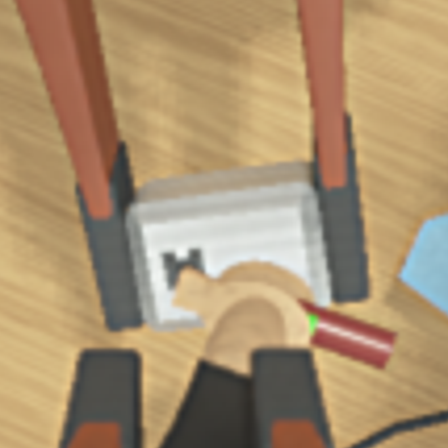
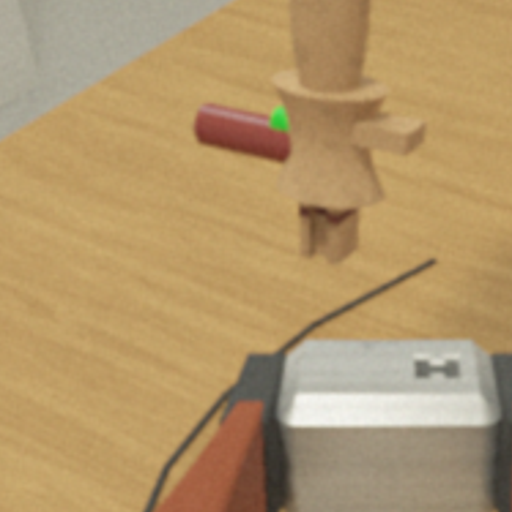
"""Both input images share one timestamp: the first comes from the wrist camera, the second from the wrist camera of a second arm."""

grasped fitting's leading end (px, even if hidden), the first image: (271, 284)
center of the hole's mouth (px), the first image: (184, 269)
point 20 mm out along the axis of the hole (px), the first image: (168, 317)
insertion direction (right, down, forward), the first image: [0.07, -0.38, 0.92]
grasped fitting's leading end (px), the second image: (329, 252)
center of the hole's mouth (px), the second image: (437, 366)
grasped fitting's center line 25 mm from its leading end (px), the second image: (330, 17)
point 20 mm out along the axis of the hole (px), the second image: (442, 204)
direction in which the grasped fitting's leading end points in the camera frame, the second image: [-0.04, 0.83, 0.56]
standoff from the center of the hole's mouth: 15 mm
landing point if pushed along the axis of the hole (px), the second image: (333, 370)
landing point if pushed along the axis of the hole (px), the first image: (275, 250)
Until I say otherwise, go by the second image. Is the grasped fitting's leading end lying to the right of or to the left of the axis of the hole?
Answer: left
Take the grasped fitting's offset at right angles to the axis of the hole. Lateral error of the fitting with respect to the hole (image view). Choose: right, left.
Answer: Left
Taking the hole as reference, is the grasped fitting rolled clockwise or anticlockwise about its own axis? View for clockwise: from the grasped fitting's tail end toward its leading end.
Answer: clockwise
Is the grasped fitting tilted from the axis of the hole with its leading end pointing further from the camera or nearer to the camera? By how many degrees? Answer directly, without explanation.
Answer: further, 5°
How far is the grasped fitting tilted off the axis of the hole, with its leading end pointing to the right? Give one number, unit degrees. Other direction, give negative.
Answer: -2
